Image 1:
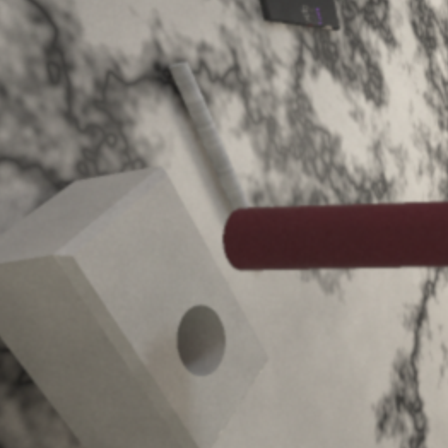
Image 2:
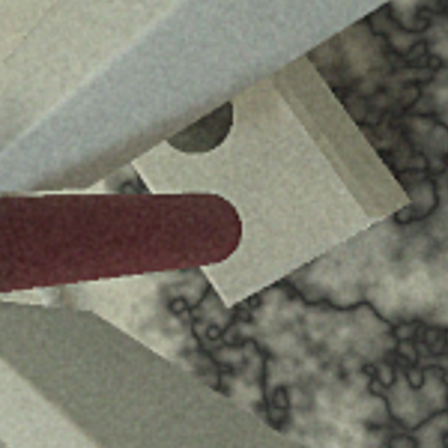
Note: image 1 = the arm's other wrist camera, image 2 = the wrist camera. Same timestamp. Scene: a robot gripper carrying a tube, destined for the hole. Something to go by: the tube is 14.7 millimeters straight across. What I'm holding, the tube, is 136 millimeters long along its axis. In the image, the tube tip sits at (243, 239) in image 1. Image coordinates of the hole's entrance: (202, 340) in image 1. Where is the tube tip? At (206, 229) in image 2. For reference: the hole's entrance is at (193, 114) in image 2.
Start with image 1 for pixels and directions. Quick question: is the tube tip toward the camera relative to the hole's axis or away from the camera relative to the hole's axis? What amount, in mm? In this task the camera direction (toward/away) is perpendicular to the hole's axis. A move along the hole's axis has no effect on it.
toward, 9.4 mm
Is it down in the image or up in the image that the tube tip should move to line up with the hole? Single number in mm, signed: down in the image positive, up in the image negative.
22.5
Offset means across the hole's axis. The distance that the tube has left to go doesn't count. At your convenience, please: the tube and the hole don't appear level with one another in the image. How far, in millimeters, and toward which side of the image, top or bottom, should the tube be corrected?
Toward the bottom, 22.5 mm
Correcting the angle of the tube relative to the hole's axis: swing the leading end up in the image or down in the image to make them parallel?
down
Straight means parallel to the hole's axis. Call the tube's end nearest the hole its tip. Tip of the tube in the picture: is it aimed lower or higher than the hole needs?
higher
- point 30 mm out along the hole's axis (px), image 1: (313, 324)
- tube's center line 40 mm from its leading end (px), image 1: (406, 235)
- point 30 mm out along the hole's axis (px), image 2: (136, 125)
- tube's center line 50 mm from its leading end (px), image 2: (95, 237)
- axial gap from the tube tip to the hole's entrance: 20.8 mm
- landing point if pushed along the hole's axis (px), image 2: (242, 214)
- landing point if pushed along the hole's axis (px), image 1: (163, 251)
